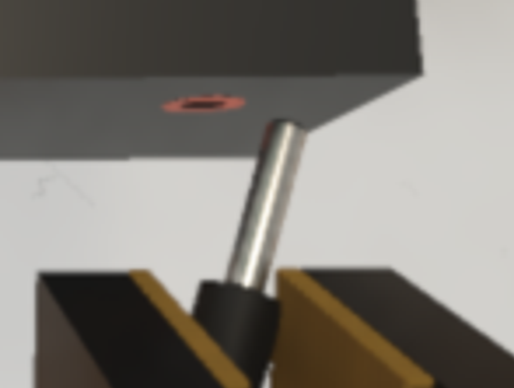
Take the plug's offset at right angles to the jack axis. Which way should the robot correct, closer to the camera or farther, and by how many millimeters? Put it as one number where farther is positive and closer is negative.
+4.5 mm
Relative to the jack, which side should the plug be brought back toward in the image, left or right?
Left
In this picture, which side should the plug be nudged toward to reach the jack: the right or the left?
It should be nudged toward the left.
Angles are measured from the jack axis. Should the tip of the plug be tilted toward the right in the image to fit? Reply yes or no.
no
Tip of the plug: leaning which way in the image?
Right
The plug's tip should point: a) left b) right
a
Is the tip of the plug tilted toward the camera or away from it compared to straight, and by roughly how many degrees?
Away from the camera, 8°
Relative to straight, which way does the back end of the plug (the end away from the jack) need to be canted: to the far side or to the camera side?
Far side
